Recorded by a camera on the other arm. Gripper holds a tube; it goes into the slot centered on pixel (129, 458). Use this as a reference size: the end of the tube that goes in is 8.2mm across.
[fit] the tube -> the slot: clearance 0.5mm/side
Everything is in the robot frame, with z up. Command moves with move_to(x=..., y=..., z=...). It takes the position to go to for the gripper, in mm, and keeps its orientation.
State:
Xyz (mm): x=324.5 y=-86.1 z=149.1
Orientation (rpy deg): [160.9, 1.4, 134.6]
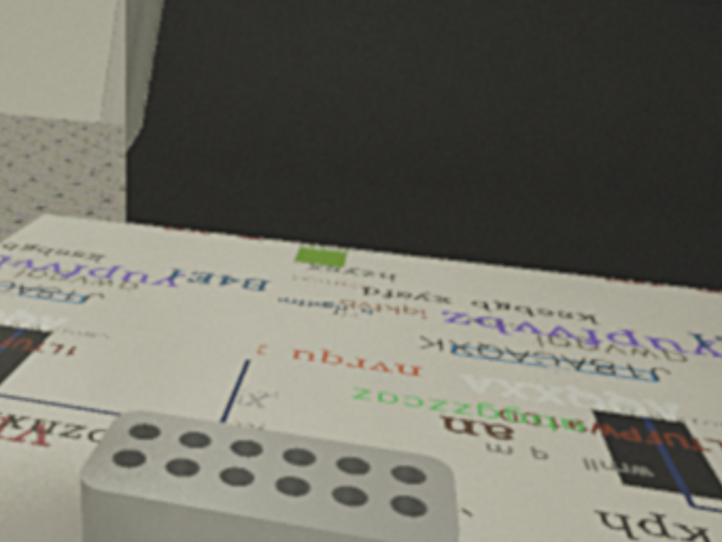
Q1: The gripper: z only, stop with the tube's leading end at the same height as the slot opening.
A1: move_to(x=324.5, y=-86.1, z=71.5)
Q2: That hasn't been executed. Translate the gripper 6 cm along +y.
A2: move_to(x=324.5, y=-26.1, z=149.1)
